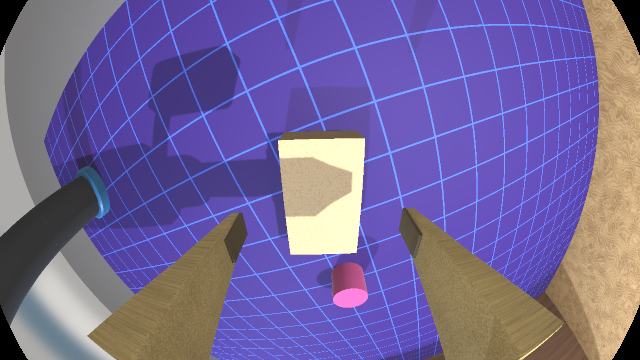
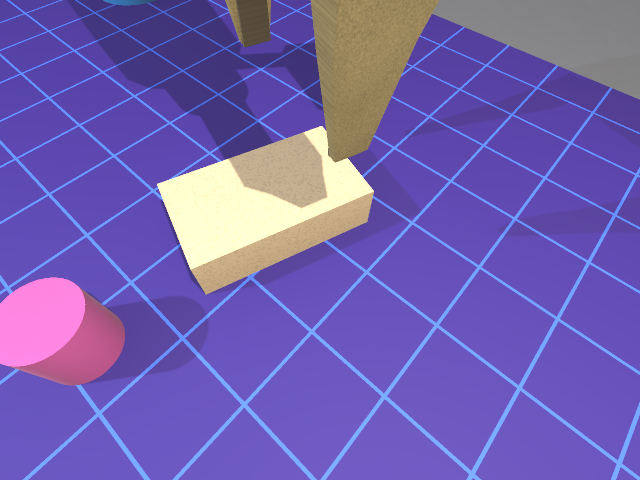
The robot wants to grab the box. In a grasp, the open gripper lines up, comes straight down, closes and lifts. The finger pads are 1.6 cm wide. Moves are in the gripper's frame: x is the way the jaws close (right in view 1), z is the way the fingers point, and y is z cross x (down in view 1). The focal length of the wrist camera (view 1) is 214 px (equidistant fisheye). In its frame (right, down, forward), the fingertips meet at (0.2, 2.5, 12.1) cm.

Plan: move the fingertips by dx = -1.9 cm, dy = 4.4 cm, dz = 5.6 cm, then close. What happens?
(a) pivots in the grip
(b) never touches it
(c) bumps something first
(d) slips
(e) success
b
